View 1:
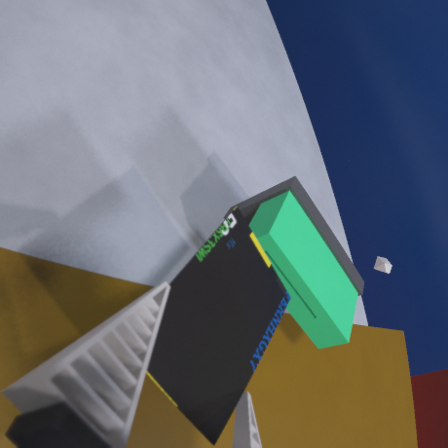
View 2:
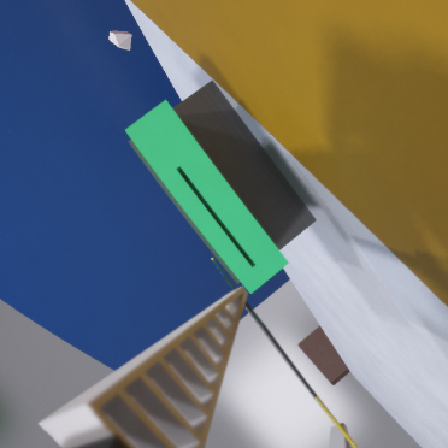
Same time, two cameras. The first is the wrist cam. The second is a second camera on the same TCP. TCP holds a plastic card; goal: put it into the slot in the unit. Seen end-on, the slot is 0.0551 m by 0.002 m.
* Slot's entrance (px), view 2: (216, 217)
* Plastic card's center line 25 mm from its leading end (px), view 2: (263, 329)
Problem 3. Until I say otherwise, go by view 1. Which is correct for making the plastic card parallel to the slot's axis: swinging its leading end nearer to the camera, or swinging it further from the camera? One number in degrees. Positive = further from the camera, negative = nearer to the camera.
-3
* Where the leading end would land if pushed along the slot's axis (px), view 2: (242, 301)
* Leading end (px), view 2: (248, 310)
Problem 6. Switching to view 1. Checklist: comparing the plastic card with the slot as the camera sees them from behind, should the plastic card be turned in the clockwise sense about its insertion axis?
No
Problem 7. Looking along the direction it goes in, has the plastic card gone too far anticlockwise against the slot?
No
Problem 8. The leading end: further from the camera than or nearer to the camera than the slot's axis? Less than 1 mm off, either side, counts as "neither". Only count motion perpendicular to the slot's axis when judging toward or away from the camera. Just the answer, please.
Nearer
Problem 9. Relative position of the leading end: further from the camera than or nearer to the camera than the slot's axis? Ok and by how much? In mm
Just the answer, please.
34 mm nearer
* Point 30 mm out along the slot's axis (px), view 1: (277, 326)
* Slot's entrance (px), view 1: (291, 286)
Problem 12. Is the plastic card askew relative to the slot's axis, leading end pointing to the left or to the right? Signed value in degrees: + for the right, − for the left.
+4
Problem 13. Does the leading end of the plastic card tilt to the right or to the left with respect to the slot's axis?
Right
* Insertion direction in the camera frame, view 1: [0.36, -0.55, 0.75]
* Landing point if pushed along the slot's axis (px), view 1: (276, 230)
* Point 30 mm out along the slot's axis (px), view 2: (222, 220)
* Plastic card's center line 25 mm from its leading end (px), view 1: (244, 287)
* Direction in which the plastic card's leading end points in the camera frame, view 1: [0.42, -0.49, 0.77]
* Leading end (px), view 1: (265, 254)
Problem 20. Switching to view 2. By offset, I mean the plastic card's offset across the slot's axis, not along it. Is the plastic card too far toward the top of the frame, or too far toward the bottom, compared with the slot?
Too far toward the bottom
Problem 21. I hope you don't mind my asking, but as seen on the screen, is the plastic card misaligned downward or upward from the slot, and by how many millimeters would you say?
Downward, 38 mm
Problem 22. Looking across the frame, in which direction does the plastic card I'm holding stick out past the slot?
To the right.
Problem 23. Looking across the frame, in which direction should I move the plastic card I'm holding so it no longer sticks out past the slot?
To the left.
